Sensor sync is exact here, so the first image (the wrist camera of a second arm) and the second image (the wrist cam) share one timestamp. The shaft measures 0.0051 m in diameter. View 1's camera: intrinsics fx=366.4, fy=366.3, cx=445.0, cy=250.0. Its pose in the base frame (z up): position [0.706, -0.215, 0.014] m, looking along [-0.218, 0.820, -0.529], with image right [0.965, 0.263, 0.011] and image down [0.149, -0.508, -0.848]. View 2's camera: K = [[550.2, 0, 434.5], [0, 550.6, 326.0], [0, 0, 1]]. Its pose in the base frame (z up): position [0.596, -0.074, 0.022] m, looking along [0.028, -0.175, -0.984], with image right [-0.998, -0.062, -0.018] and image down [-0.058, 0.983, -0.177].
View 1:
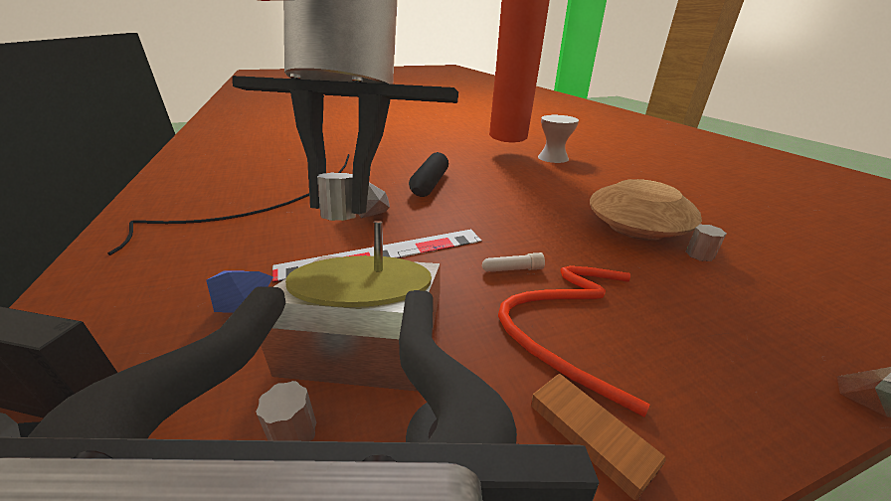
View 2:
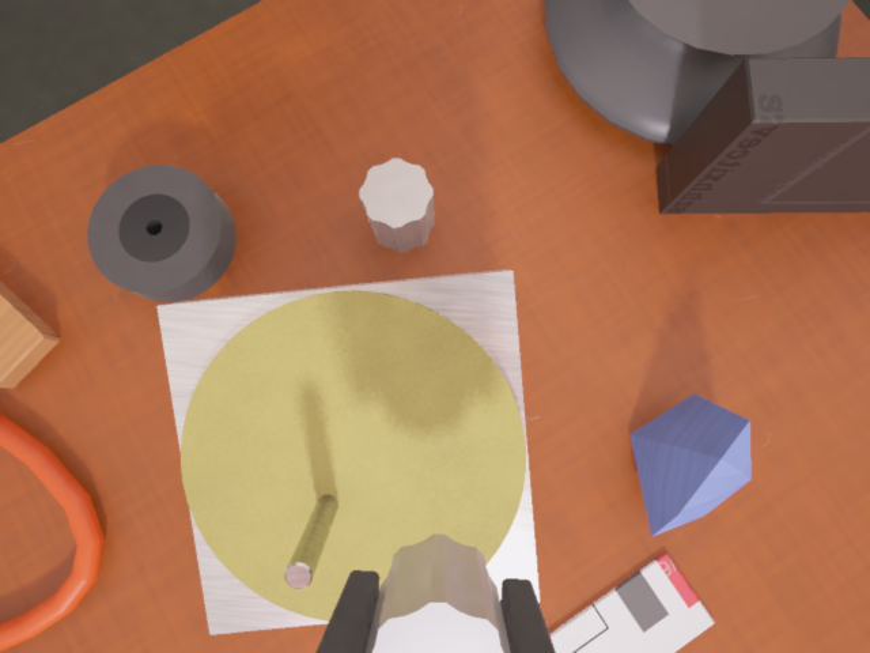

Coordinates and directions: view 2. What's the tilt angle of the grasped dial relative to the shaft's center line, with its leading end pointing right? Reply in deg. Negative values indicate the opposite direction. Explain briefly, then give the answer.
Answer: Leading end at (438, 591)
10 mm back along its center line: (438, 622)
If it were straight, that would be at (439, 628)
The difference has a component of 2.6 px left
At about 6.23 px/mm, that's 2.6 / 6.23 = 0.4 mm
Its back end leans asin(0.4 / 10) = 2° that way, so its leading end points right
Answer: 2
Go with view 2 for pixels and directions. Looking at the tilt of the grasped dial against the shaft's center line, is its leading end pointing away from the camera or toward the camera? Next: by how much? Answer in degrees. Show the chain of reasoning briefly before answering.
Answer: If it were straight, the grasped dial would be seen about 33° from end-on
It's seen about 27° from end-on
Its back end leans 33 - 27 = 6° toward the camera, so its leading end points away from the camera
Answer: away, 6°
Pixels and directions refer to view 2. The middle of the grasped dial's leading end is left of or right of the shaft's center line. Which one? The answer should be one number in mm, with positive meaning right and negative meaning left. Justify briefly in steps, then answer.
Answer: Leading end at (438, 591), shaft at (298, 577)
Gap along the axis ≈ 1.2 mm
Pushed straight on, it lands at (438, 587)
Its miss has a component of 139.9 px right
Scale that way ≈ 5.57 px/mm
Offset = 139.9 / 5.57 = 25.1 mm
Answer: 25.1
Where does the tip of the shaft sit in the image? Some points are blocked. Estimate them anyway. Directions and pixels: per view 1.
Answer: (378, 221)
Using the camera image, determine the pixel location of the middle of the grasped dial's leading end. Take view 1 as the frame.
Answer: (338, 215)
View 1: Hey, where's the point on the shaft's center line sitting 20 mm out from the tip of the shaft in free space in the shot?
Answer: (377, 186)
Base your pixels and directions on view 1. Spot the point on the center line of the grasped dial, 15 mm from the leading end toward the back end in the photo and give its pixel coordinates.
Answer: (337, 190)
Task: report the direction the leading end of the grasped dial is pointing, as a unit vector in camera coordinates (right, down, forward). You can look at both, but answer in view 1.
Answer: [-0.04, 0.93, 0.36]
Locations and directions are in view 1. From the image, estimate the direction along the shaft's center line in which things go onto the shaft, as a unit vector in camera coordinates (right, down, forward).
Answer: [-0.04, 0.97, 0.25]
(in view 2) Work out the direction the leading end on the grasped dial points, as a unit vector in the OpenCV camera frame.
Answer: [0.01, -0.02, 1.00]
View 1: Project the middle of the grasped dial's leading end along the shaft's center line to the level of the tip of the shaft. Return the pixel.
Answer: (339, 217)
